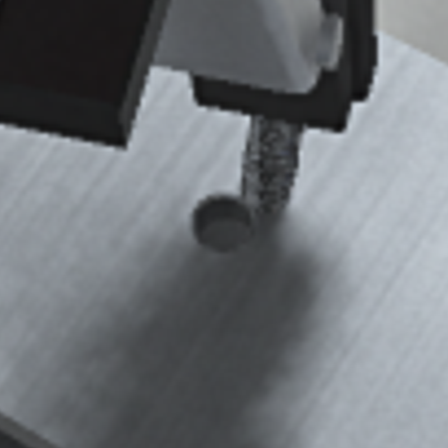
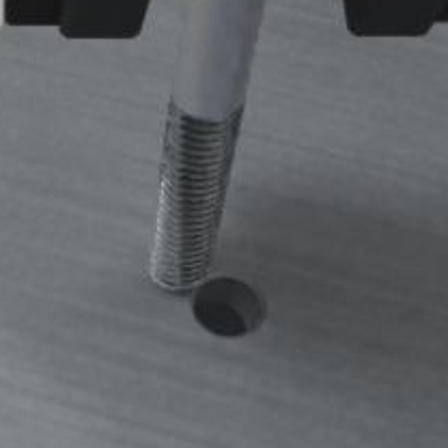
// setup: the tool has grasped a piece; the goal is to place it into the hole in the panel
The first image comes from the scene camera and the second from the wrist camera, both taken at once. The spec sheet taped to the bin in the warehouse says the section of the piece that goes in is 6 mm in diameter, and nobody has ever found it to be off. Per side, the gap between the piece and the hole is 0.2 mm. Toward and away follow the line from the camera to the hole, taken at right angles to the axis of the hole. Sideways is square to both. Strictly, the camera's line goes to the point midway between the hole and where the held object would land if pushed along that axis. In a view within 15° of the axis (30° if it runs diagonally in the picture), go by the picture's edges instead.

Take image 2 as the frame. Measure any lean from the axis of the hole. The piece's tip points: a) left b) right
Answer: b

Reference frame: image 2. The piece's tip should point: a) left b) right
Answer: a

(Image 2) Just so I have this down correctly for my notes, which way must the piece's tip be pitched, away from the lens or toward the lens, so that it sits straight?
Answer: Away

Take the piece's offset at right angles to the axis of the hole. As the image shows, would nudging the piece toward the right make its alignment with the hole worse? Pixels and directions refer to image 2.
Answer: No

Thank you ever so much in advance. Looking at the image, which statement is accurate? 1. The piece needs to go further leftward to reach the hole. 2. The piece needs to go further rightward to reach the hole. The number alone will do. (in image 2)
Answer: 2

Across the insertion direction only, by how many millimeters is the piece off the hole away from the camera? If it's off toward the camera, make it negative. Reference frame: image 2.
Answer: +1 mm

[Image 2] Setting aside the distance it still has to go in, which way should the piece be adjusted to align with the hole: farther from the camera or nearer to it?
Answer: Nearer

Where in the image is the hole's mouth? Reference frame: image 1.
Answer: (223, 221)

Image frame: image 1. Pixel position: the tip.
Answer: (265, 189)

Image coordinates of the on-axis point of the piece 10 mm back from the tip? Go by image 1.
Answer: (274, 138)

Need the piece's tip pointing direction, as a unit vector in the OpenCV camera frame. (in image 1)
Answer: [-0.04, 0.66, 0.75]

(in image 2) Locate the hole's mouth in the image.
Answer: (228, 304)

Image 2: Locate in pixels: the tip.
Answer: (178, 266)

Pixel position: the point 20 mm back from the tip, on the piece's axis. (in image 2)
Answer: (204, 118)

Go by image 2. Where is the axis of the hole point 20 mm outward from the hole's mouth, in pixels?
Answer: (295, 185)

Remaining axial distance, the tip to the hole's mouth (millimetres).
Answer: 1 mm

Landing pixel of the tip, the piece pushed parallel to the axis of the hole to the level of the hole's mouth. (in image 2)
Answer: (176, 269)

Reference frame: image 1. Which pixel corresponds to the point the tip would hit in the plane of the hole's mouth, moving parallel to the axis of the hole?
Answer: (266, 192)
